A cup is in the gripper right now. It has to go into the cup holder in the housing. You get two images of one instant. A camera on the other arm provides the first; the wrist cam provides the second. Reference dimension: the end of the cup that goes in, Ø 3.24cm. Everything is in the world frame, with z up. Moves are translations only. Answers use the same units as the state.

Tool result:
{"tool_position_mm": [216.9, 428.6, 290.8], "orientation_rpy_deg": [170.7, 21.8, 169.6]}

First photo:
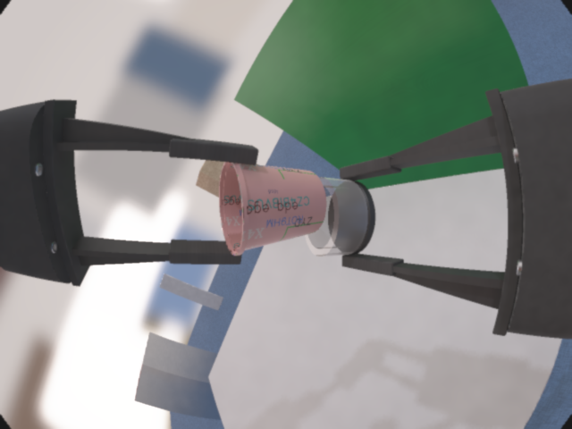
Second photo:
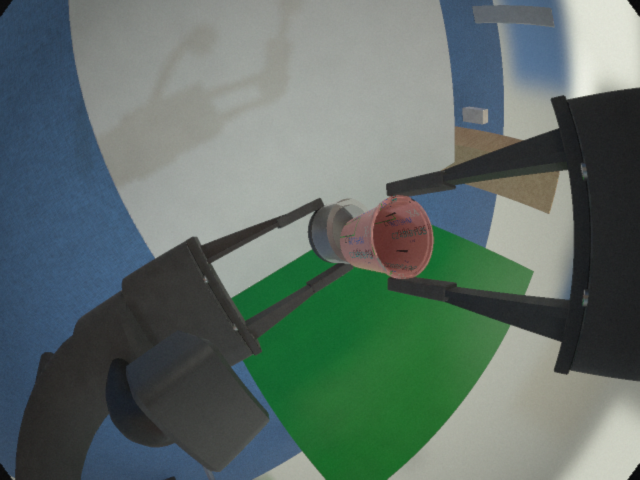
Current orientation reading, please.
[170.7, 21.8, 169.6]
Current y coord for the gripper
428.6 mm
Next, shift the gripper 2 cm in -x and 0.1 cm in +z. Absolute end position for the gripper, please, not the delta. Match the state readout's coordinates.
[196.9, 428.6, 291.8]
